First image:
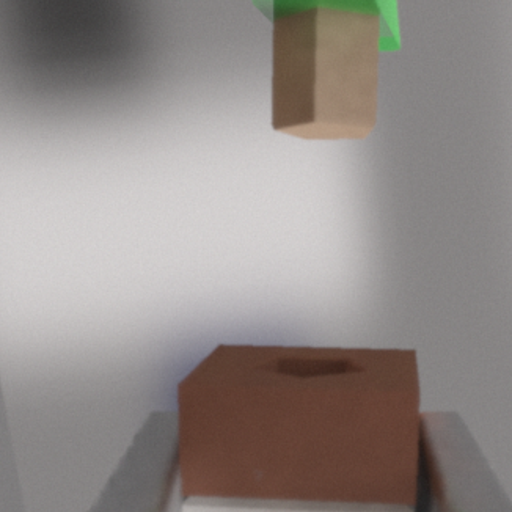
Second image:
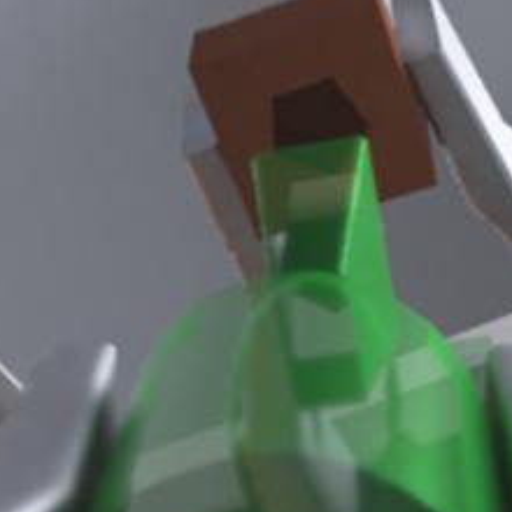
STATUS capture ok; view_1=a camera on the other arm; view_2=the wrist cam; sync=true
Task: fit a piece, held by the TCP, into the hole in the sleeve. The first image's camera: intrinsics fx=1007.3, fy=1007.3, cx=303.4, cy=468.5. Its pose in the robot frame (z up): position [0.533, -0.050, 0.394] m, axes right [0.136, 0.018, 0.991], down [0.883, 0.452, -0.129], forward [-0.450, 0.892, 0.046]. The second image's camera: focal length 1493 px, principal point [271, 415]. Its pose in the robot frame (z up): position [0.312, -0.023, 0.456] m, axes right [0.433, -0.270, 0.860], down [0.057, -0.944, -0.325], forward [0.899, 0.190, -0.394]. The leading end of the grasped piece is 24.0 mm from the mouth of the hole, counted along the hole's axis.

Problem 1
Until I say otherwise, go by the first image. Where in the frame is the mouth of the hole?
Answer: [308, 365]
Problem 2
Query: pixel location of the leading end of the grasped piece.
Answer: [326, 132]
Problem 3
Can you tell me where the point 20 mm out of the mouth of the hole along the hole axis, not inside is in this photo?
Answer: [310, 173]
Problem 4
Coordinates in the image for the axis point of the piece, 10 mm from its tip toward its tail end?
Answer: [329, 28]
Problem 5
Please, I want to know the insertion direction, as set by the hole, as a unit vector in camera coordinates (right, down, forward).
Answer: [-0.01, 0.96, 0.28]
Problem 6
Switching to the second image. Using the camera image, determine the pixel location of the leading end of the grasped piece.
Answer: [331, 216]
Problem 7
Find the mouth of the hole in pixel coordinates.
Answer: [315, 128]
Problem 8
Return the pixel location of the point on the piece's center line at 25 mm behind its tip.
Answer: [322, 308]
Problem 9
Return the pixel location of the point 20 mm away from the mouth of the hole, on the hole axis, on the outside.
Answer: [316, 202]
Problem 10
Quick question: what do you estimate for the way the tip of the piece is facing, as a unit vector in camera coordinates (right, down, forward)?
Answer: [0.07, -0.46, 0.89]
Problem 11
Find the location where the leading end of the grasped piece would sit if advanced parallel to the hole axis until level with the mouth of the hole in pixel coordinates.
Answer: [328, 125]
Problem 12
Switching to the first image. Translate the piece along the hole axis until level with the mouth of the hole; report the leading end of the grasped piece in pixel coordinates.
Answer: [322, 366]
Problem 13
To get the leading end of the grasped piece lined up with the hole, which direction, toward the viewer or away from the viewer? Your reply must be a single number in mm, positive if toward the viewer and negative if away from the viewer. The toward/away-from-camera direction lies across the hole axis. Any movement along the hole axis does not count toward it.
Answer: -0.3
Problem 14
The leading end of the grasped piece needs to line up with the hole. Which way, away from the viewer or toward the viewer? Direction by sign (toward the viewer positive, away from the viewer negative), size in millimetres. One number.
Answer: -0.3
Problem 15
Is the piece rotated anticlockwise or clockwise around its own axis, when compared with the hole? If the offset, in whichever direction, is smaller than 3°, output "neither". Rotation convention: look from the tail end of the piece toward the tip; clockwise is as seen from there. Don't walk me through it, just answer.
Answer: Clockwise
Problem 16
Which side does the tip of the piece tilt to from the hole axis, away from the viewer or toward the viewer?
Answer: Toward
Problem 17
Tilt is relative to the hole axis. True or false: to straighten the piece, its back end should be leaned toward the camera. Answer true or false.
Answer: true
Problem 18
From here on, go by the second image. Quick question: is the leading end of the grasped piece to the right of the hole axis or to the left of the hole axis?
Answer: Right
